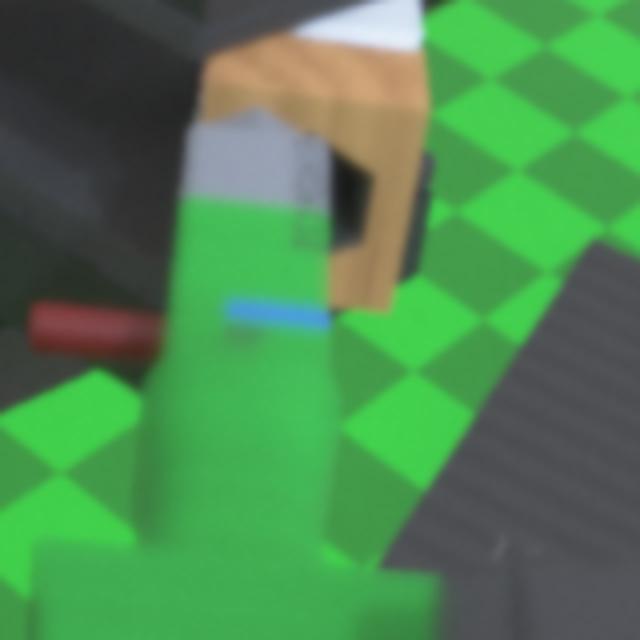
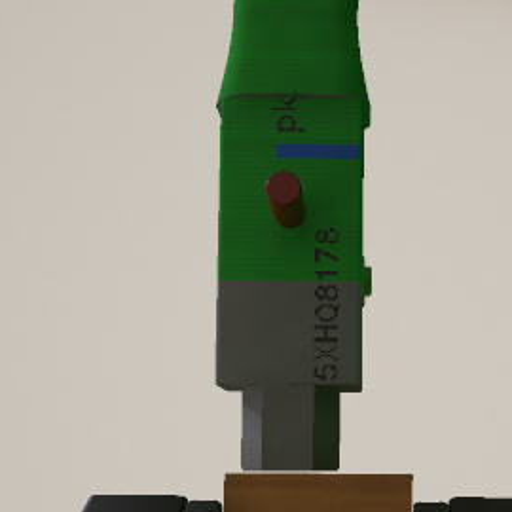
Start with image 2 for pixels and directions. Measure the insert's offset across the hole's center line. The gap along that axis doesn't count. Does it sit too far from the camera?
No.
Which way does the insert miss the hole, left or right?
left
